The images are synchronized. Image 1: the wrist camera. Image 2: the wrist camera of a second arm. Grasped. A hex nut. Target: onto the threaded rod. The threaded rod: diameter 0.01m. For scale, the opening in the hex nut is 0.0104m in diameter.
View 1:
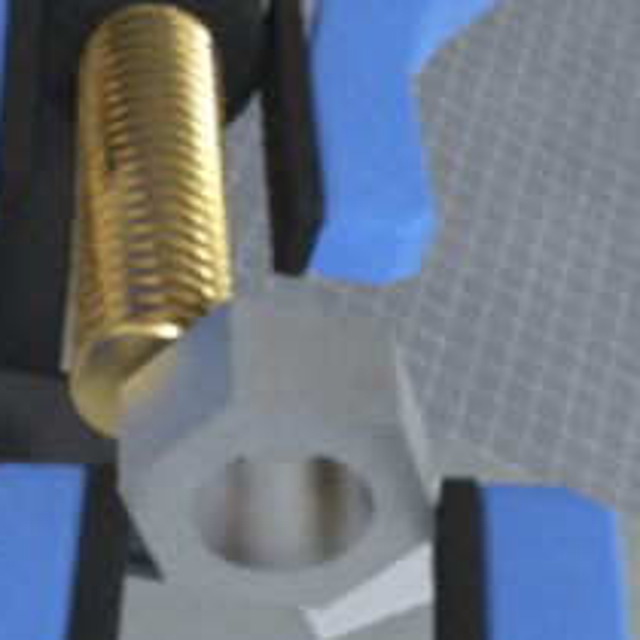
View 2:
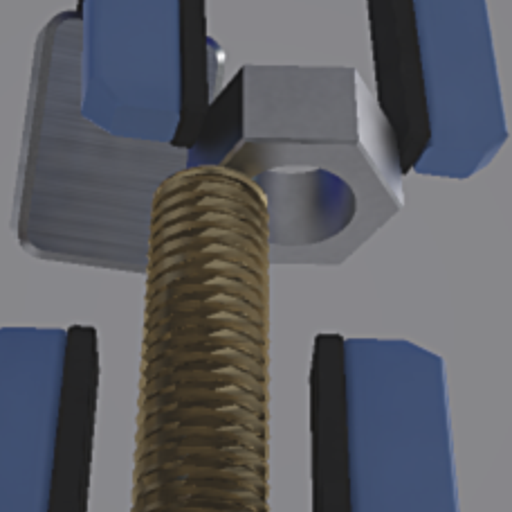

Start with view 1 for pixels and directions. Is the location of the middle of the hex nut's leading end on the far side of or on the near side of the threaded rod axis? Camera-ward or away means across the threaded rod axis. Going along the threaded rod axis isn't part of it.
far side

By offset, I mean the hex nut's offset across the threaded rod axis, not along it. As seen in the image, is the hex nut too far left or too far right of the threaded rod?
Too far right

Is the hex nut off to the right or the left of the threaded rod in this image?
The right
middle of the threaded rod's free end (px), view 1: (152, 390)
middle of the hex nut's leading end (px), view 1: (275, 404)
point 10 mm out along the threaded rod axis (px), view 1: (153, 517)
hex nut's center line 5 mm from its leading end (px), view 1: (279, 466)
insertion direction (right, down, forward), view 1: [-0.05, -0.73, 0.68]
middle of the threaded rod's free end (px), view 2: (210, 203)
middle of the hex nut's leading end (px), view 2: (294, 207)
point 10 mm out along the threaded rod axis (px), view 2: (213, 118)
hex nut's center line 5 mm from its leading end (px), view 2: (293, 163)
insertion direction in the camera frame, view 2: [-0.01, 0.80, -0.59]
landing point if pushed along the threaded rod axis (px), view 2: (294, 214)
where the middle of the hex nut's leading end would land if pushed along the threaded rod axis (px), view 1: (275, 394)
